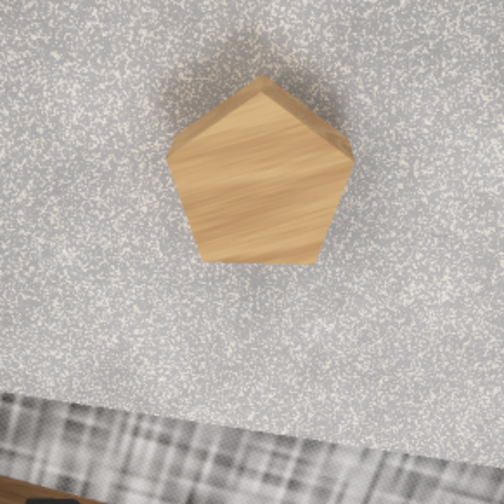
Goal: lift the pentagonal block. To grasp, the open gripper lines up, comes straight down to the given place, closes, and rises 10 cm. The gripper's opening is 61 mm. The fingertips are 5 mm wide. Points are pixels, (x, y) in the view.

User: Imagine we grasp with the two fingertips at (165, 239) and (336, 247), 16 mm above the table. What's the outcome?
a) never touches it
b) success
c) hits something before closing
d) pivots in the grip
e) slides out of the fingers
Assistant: b
